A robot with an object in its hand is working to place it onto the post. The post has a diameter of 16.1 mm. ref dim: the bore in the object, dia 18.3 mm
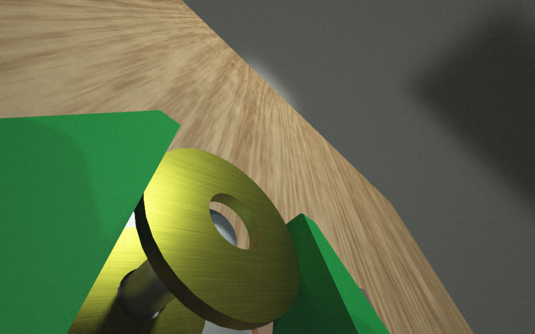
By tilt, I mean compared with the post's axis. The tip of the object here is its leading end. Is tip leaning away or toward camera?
toward
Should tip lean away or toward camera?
away
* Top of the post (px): (215, 231)
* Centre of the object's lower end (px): (225, 227)
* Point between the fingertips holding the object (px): (237, 184)
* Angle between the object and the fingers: 92 deg
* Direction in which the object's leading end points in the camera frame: [-0.70, 0.62, 0.35]
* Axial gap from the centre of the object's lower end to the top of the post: 3 mm
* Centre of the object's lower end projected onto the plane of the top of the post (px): (218, 234)
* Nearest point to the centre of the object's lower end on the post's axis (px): (222, 225)
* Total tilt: 2 deg
